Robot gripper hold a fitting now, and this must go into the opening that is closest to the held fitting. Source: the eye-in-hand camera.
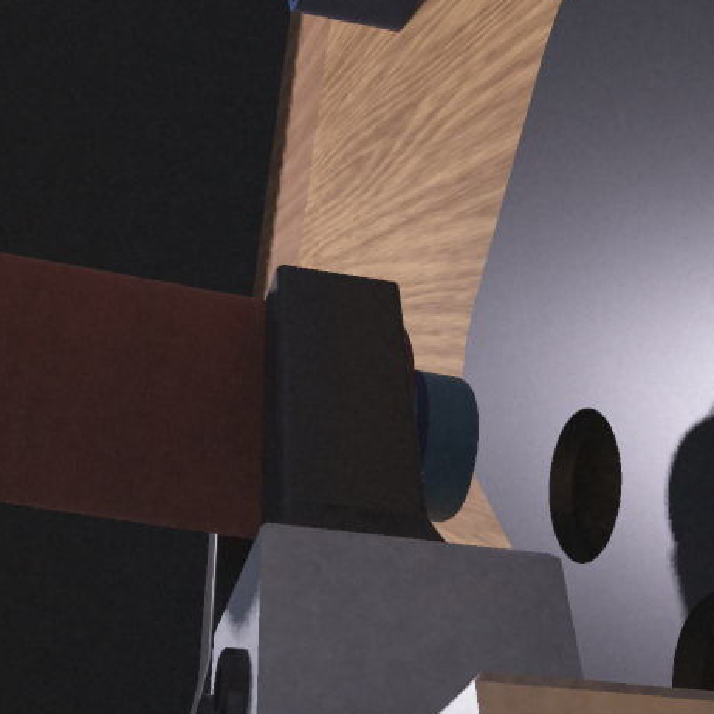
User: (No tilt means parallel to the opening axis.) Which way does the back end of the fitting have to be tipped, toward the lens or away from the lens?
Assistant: Toward the lens
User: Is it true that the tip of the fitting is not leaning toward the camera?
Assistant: No
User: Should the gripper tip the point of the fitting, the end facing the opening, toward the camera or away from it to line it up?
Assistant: Away from it
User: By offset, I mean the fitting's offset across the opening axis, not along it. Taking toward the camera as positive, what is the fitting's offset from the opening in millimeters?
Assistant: 6 mm
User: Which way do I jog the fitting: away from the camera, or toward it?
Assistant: away
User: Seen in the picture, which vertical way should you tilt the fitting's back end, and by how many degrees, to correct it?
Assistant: Down, 2°
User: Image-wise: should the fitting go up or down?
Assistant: Down
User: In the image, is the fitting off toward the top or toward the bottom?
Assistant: Top
